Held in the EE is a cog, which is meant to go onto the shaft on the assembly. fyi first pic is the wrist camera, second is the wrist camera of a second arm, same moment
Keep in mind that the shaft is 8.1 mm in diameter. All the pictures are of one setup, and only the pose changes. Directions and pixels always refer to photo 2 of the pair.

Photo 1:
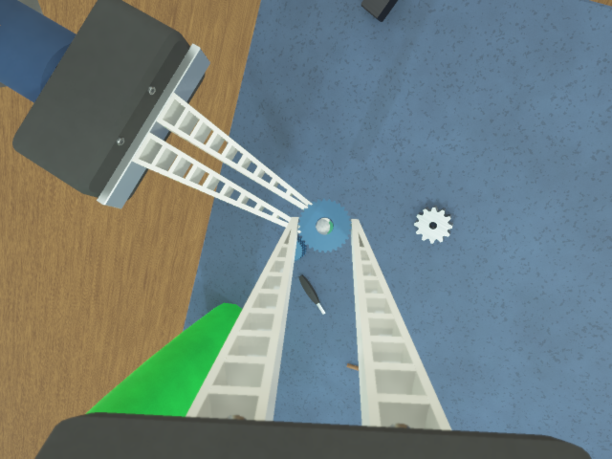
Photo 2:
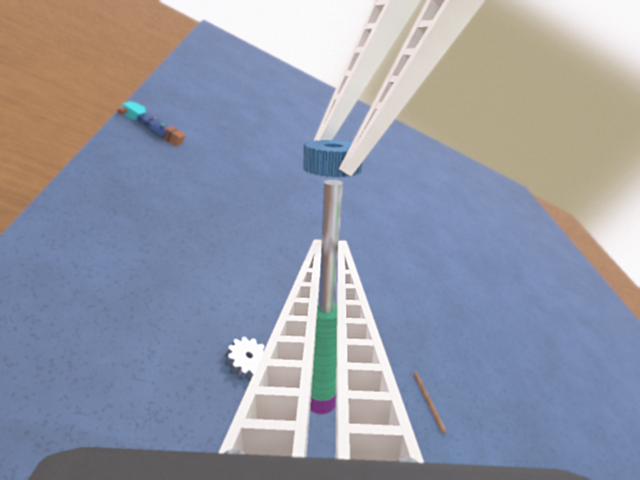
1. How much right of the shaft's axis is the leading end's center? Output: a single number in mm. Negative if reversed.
-1

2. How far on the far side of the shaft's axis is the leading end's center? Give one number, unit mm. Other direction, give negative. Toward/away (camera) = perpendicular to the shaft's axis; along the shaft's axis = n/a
1
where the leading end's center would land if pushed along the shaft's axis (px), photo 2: [331, 181]
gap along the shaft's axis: 5 mm

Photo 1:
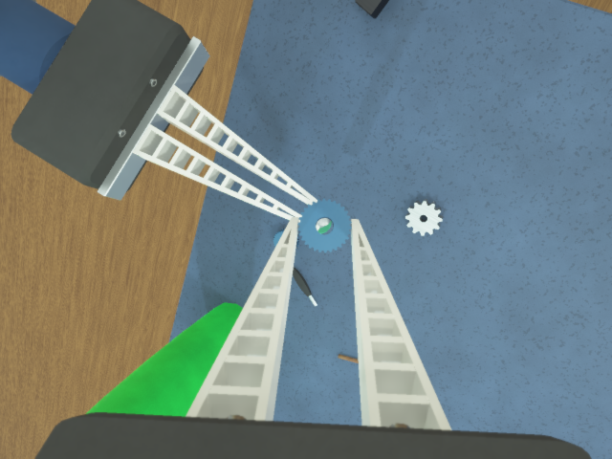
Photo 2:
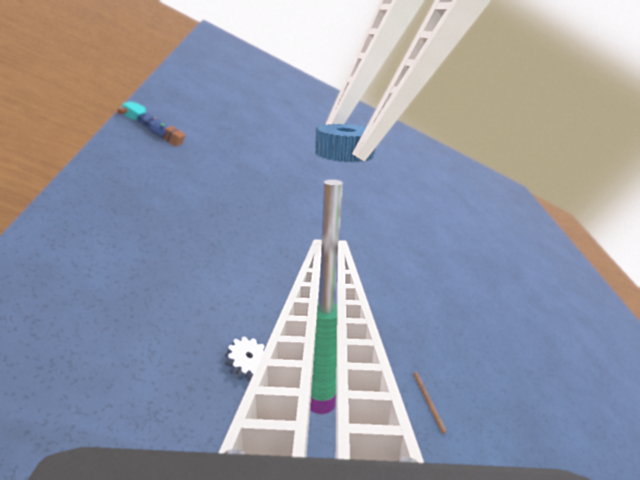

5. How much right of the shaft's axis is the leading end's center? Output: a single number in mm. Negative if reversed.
4

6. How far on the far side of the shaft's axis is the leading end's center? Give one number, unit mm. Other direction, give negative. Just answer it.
2
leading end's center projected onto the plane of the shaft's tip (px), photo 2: [342, 181]
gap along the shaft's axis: 12 mm

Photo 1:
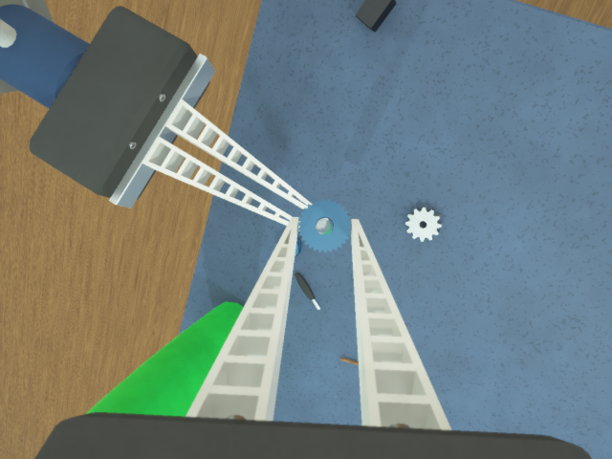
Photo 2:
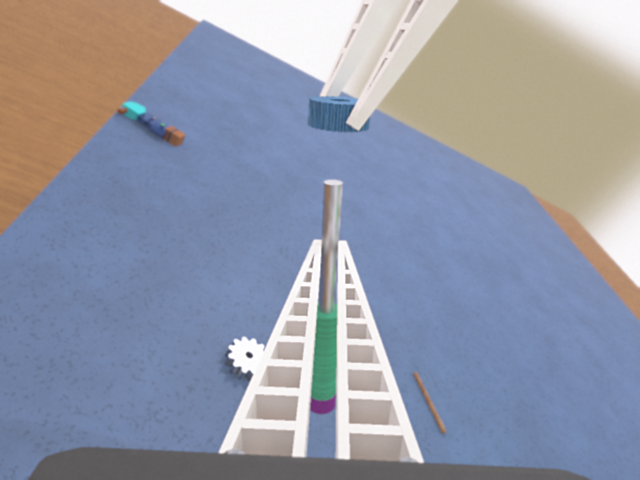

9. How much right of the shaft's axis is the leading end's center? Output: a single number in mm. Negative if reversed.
1

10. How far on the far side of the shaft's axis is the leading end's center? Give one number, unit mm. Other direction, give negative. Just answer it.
1
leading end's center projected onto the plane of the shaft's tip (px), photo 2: [335, 181]
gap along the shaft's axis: 24 mm

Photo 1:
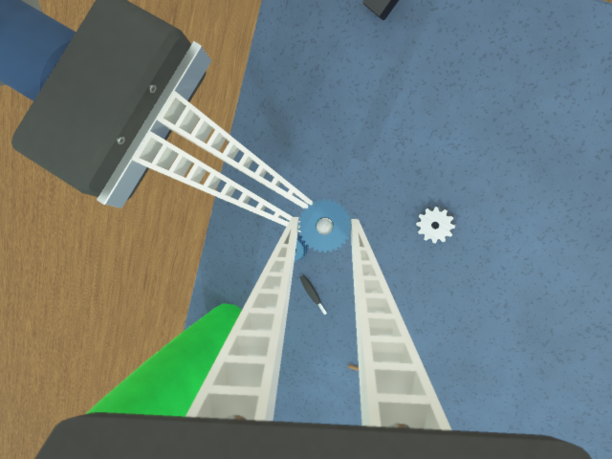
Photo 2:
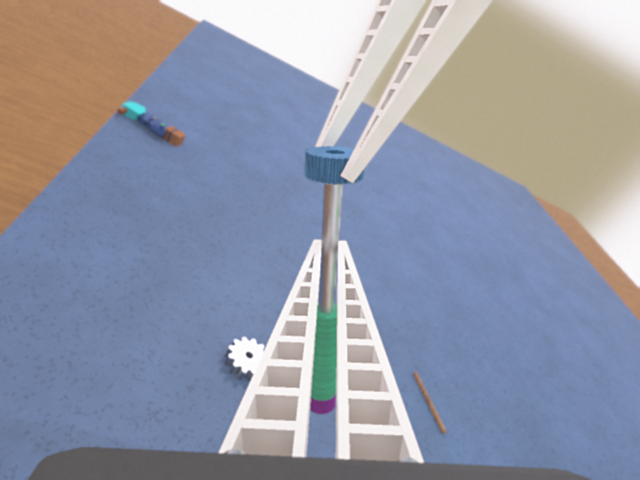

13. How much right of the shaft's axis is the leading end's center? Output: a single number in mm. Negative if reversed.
0

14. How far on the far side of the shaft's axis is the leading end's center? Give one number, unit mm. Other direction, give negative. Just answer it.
0
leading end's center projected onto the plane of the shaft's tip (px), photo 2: [333, 182]
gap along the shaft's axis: 3 mm

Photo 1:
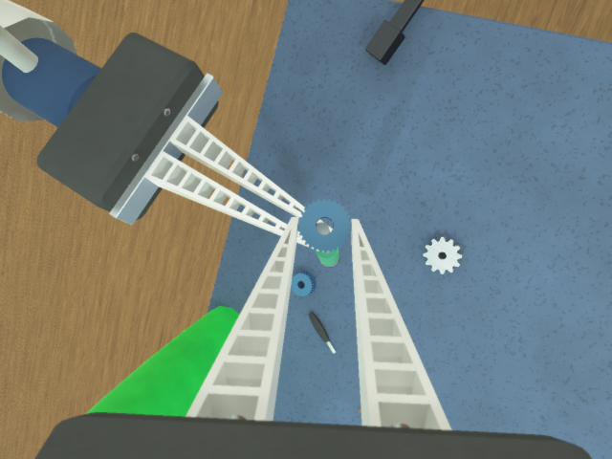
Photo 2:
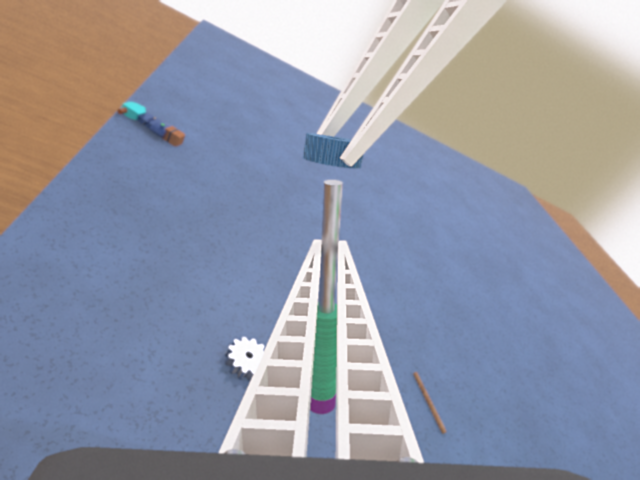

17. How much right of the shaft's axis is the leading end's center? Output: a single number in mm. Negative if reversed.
-1

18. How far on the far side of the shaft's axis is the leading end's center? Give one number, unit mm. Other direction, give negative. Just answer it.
2
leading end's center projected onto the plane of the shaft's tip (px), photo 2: [330, 181]
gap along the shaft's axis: 8 mm

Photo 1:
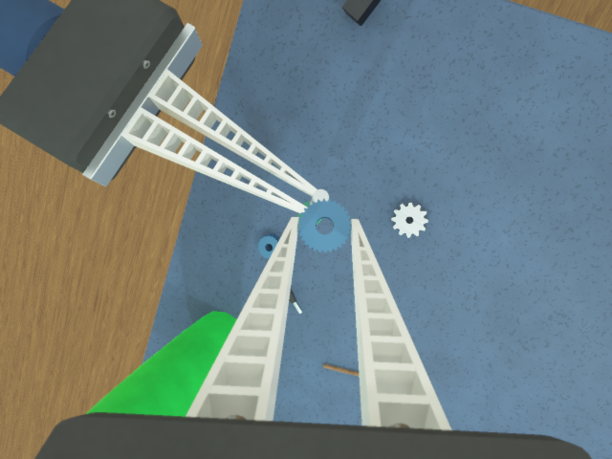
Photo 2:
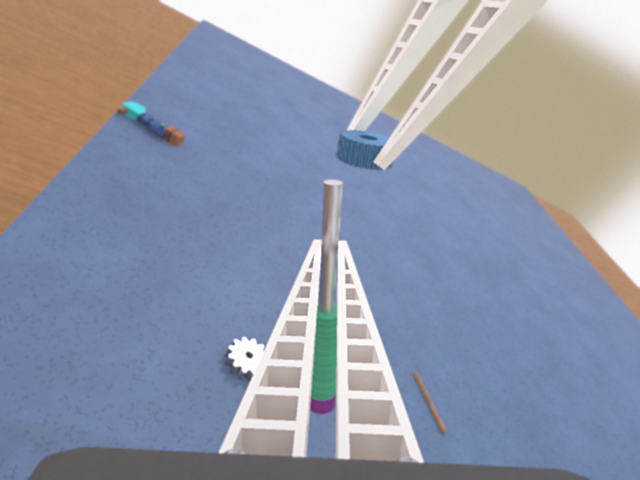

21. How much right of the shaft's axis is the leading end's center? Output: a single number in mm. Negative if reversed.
13

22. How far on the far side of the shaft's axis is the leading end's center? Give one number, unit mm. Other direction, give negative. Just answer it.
10
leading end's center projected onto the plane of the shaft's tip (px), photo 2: [362, 178]
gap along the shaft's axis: 8 mm
